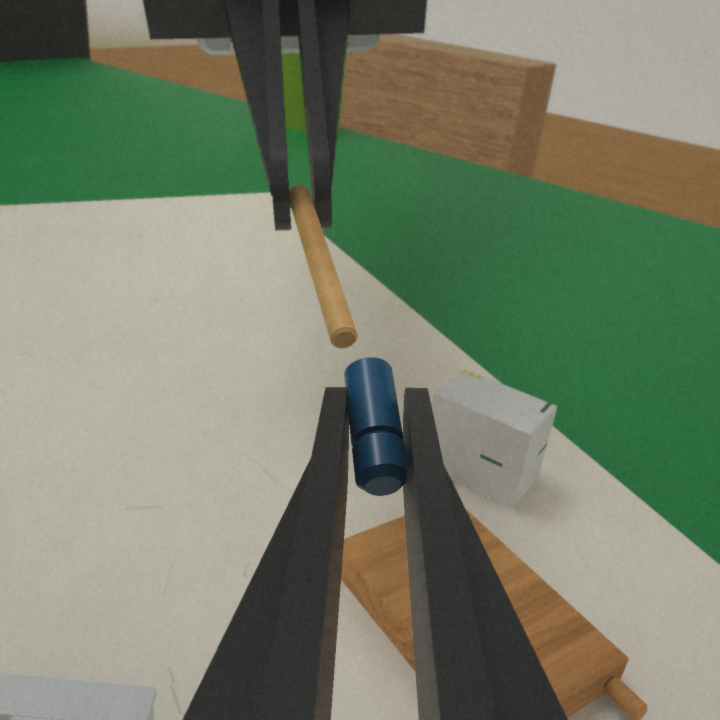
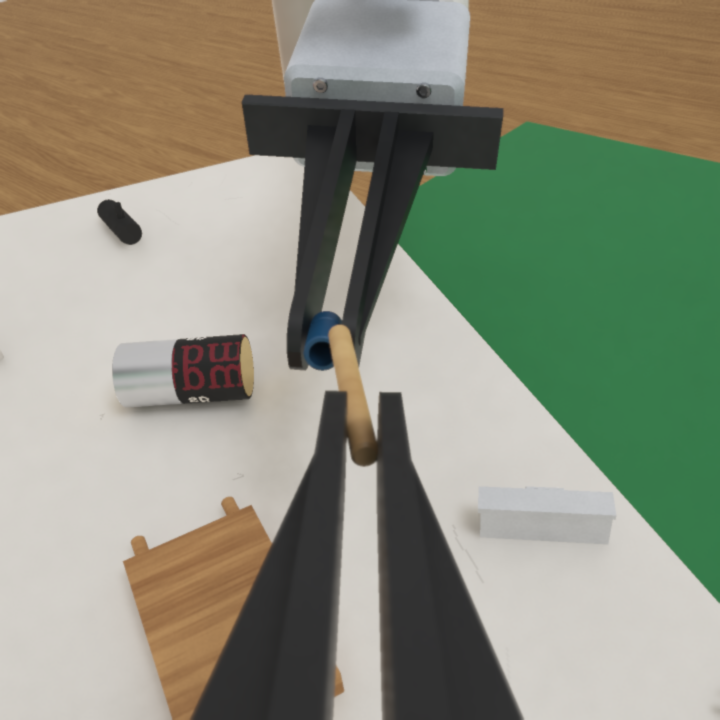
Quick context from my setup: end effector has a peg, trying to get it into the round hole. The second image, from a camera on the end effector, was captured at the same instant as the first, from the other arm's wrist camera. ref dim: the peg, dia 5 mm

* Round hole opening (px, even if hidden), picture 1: (368, 371)
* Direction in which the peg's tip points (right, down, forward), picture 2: [-0.12, -0.44, 0.89]
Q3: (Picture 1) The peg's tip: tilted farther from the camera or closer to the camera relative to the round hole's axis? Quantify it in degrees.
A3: 6 degrees closer
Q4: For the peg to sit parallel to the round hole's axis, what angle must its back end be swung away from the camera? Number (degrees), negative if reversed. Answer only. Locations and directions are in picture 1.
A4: -6
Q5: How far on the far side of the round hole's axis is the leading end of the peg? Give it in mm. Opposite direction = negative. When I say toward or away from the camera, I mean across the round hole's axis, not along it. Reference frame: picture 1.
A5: -6.3
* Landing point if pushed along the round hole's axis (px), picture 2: (339, 330)
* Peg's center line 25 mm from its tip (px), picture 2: (349, 383)
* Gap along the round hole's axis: 2.7 mm
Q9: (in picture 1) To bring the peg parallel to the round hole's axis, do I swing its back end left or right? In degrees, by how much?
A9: 8 degrees right
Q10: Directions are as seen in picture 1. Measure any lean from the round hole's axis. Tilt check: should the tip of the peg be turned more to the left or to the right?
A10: left
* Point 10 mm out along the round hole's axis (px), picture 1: (362, 331)
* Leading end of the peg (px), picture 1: (344, 339)
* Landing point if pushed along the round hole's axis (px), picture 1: (345, 351)
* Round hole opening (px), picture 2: (322, 353)
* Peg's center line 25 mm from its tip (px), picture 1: (319, 260)
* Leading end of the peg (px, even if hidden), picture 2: (339, 333)
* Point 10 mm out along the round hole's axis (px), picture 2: (319, 368)
